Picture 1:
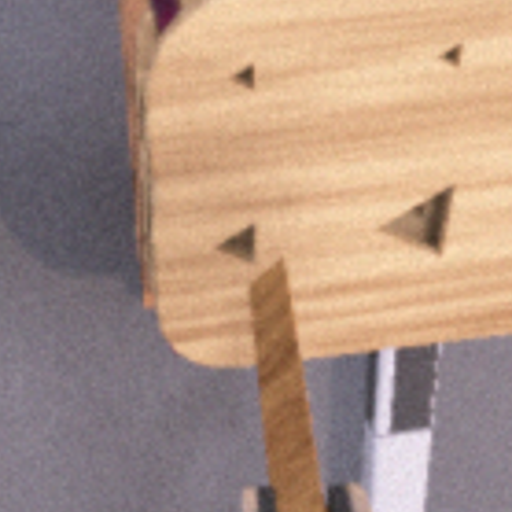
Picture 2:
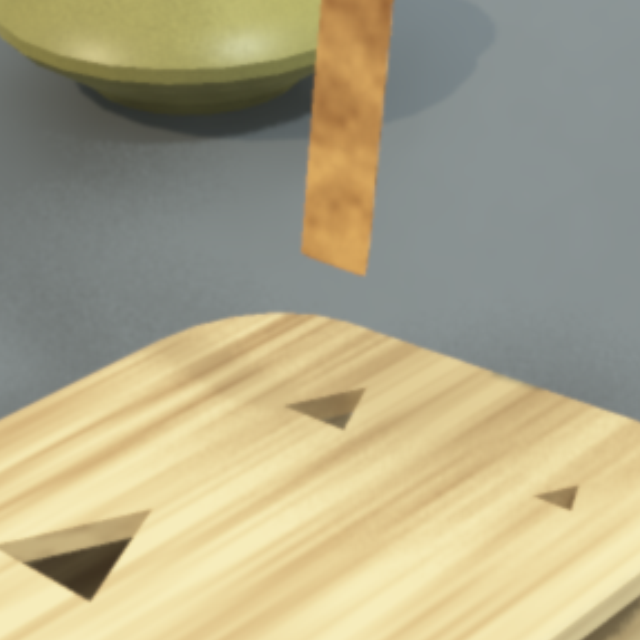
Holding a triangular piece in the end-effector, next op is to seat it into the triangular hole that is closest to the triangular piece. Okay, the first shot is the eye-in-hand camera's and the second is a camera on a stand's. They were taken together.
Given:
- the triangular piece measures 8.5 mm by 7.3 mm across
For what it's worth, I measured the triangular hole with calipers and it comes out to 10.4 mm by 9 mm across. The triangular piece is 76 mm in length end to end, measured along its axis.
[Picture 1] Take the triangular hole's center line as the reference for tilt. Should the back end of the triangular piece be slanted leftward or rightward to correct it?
It should be slanted rightward.

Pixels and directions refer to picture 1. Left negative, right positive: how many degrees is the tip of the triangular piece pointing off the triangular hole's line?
5°

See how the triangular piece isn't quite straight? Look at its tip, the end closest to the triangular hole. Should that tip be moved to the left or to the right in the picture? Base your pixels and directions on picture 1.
Left

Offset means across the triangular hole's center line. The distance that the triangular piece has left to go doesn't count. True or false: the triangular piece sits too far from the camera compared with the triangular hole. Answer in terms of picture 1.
False

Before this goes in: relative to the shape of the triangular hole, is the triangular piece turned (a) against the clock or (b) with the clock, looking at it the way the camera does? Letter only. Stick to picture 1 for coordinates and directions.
a

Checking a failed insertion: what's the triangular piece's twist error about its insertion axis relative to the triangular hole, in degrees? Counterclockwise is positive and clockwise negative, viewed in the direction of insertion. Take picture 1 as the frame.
11°

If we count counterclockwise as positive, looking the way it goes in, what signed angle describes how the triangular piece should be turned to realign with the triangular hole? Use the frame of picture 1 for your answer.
-11°

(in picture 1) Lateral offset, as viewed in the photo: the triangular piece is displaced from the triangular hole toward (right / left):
Right

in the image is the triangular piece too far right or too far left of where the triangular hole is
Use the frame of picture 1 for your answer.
too far right

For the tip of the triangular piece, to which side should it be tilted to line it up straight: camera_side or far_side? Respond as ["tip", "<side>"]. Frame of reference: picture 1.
["tip", "camera_side"]

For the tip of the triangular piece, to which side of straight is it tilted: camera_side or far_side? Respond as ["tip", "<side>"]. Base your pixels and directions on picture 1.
["tip", "far_side"]
